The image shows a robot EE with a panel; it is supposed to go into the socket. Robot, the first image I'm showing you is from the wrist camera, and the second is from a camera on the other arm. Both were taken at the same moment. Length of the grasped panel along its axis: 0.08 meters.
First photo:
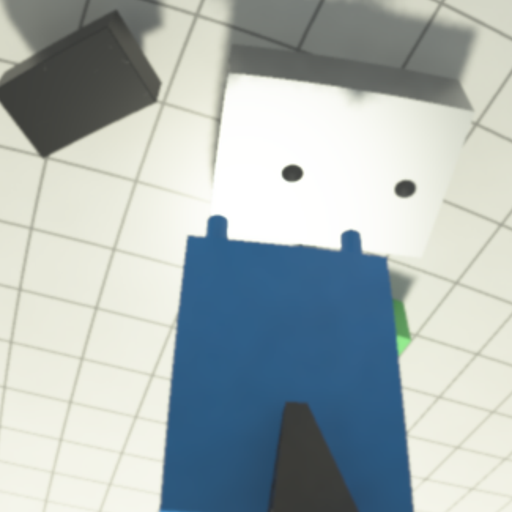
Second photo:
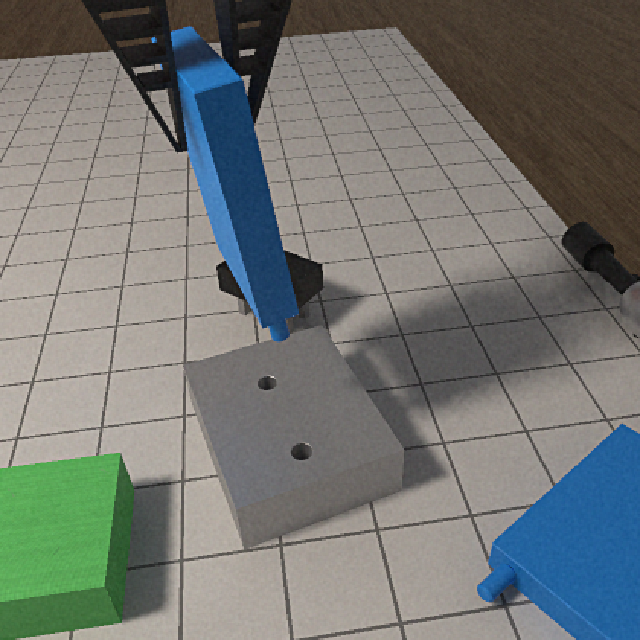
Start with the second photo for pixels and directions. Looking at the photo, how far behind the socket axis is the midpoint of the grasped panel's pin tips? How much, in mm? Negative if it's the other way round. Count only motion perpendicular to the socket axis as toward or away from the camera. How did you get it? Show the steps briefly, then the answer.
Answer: The second photo: leading end at [263, 306], socket at [283, 415]
The first photo: leading end at [284, 227], socket at [349, 180]
Let g be the gap along the axis, d the offset away from the second photo's camera, and s the offset to the right in the second photo
s ≈ -2.3 mm
In the second photo it looks 35.3 mm out along the axis: 0.69 g + 0.72 d + 0.01 s = 35.3
In the first photo it looks 8.7 mm out along the axis: 0.56 g - 0.48 d - 0.68 s = 8.7
Solving: g = 30.1 mm, d = 20.2 mm
So: 20.2
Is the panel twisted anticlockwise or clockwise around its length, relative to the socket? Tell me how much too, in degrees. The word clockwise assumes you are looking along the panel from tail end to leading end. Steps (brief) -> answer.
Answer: Across its leading end, its midline runs from [255, 309] to [271, 303]
Matched to the socket, that would run from [255, 309] to [271, 303]
So it's rolled about 0°
So: 0°
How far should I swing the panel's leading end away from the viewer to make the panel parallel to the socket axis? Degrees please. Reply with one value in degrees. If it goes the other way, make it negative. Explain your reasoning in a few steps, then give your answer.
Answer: Leading end at [263, 306]
50 mm back along its center line: [223, 167]
If it were straight, that would be at [245, 161]
The difference has a component of 2.0 px toward the viewer
At about 1.59 px/mm, that's 2.0 / 1.59 = 1.3 mm
Its tail end leans asin(1.3 / 50) = 1° that way, so its leading end points away from the viewer
So: -1
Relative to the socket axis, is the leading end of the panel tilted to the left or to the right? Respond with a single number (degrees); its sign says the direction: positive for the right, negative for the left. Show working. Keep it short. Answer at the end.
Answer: Leading end at [263, 306]
50 mm back along its center line: [223, 167]
If it were straight, that would be at [245, 161]
The difference has a component of 22.3 px to the left
At about 3.68 px/mm, that's 22.3 / 3.68 = 6.1 mm
Its tail end leans asin(6.1 / 50) = 7° that way, so its leading end points to the right
So: 7
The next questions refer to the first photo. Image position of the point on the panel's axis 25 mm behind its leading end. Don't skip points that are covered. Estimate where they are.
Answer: [285, 303]
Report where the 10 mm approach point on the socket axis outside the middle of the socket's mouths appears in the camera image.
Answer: [353, 200]
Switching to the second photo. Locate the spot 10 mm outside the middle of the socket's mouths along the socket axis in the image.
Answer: [281, 393]
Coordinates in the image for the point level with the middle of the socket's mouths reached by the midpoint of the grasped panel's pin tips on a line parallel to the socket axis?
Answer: [271, 374]
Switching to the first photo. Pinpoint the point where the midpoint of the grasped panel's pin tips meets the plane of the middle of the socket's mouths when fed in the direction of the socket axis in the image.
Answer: [282, 164]
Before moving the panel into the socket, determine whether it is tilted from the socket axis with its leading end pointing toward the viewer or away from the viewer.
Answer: toward
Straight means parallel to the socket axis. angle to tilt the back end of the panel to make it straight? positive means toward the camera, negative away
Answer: +7°
